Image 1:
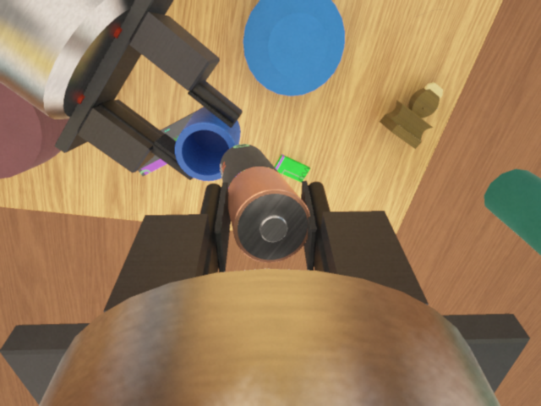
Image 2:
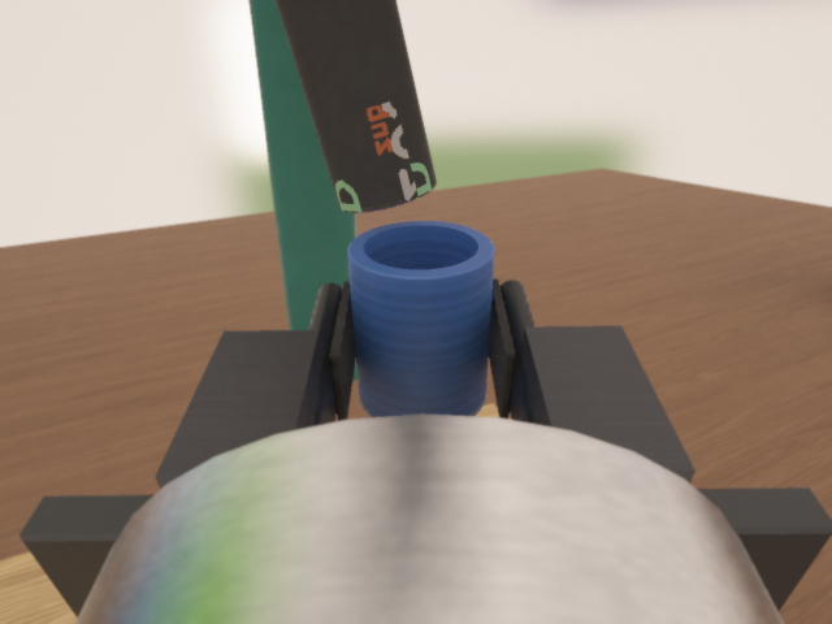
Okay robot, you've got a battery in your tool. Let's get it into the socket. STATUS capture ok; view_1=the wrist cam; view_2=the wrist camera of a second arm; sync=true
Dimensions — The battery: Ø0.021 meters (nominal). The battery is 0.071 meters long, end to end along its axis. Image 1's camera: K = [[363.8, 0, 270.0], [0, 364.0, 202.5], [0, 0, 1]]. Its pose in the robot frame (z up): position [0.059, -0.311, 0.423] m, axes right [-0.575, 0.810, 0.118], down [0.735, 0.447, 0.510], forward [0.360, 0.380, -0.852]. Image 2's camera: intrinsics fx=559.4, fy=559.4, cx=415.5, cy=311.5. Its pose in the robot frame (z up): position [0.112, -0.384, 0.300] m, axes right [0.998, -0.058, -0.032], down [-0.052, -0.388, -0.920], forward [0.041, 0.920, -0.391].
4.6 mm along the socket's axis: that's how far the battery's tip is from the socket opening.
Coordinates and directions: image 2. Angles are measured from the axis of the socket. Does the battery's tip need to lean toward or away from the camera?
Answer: It needs to lean away from the camera.
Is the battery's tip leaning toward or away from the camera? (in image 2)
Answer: It's leaning toward the camera.
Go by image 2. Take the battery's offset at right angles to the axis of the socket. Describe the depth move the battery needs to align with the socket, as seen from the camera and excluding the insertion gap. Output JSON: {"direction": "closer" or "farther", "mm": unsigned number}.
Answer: {"direction": "closer", "mm": 16.5}
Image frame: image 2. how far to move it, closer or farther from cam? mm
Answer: closer, 16.5 mm
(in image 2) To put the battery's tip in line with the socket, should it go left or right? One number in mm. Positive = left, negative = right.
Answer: -6.2
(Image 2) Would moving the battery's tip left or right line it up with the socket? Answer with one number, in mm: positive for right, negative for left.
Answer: 6.2
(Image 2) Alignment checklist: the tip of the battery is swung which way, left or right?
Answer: right
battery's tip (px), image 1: x=243, y=167
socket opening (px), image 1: x=206, y=153
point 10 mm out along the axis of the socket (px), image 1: x=202, y=161
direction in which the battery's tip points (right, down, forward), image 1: [-0.18, -0.32, 0.93]
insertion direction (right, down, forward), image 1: [-0.02, -0.46, 0.89]
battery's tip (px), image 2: x=388, y=195
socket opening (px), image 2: x=420, y=245
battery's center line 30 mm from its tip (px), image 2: x=347, y=40
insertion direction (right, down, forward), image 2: [0.02, 0.87, 0.49]
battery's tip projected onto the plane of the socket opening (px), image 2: x=389, y=216
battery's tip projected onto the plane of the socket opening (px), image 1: x=244, y=163
